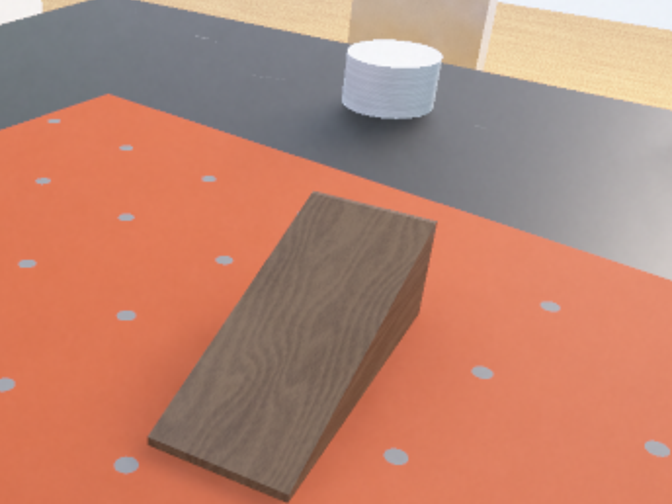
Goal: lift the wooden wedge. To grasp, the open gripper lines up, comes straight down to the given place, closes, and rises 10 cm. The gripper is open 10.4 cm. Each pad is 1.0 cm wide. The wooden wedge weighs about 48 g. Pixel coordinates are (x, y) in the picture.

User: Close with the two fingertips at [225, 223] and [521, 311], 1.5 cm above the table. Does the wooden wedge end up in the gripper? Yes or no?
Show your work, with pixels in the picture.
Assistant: Way in: clear.
The fingers overlap it by 1.9 cm from their tips.
Width at the pads: 4.1 cm
Once gripped, the pads press on it head-on.
Weight: about 48 g
Center of mass: [320, 317], 3.4 cm horizontally from the middle of where it's gripped
The pads can hold that.
Answer: Yes
